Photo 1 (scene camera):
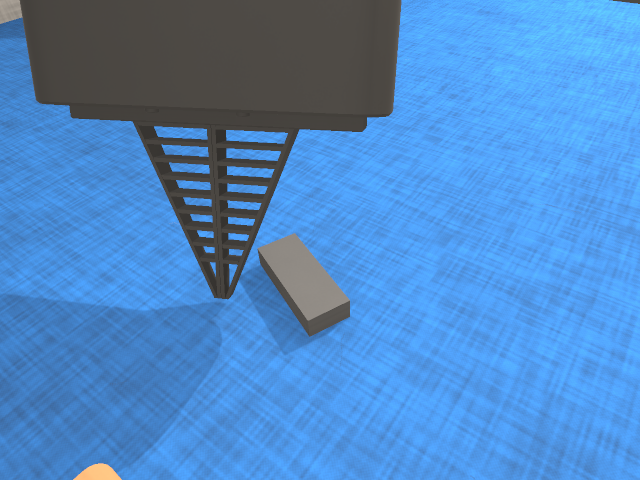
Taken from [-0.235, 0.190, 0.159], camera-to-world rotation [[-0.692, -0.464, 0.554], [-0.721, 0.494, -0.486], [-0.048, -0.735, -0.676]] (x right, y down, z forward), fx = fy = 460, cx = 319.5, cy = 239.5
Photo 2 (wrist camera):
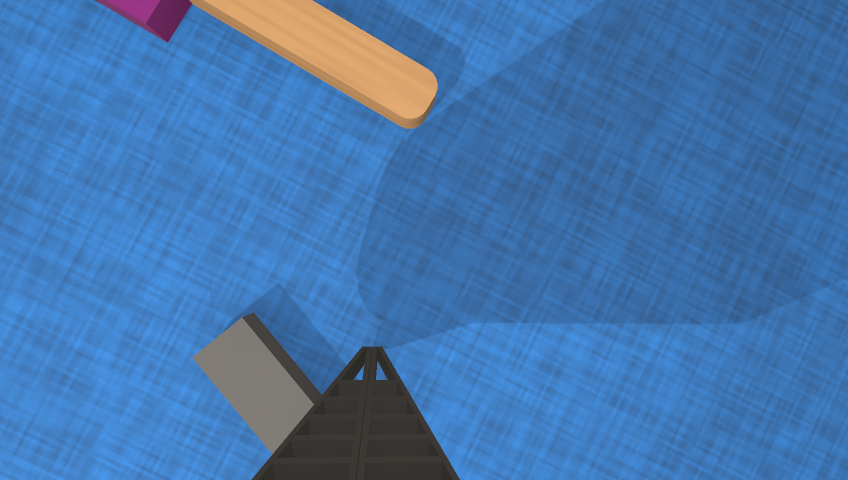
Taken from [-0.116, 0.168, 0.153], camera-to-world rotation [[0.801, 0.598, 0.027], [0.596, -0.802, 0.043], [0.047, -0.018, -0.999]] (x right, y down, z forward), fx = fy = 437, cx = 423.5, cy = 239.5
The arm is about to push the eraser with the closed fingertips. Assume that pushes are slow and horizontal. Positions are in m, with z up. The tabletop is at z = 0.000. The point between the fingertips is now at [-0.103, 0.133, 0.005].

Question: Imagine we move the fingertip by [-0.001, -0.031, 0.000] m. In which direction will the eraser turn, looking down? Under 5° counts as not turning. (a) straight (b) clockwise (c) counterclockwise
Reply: b

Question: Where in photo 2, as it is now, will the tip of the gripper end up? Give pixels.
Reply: [314, 425]

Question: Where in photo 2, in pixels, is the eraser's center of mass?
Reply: [272, 391]
